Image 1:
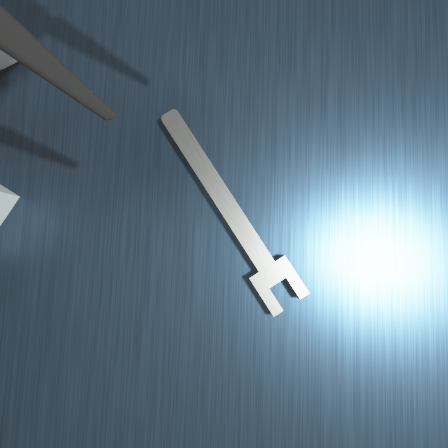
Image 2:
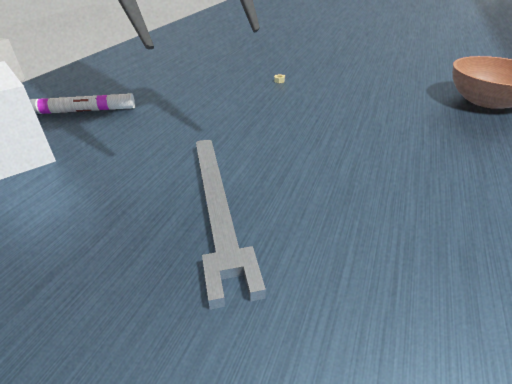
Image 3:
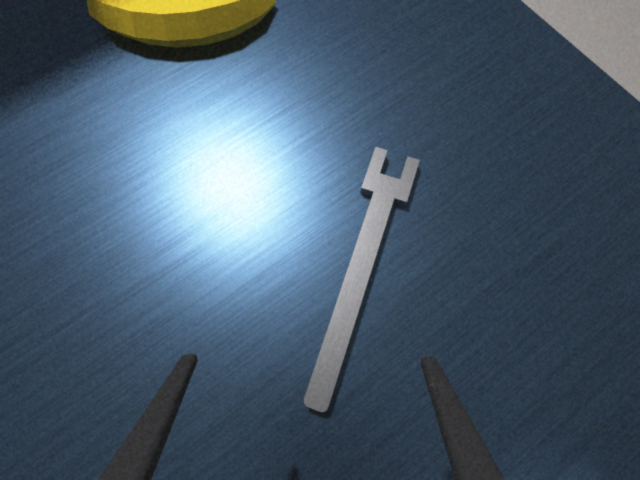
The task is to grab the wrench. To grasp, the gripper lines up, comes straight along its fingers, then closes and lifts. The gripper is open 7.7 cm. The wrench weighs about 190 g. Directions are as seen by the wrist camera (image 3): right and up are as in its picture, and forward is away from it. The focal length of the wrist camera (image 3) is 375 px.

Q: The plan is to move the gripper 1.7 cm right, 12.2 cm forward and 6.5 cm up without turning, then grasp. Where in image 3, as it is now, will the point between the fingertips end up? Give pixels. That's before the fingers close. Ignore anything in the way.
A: (339, 203)

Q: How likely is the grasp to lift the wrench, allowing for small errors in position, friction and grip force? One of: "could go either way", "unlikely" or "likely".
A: likely
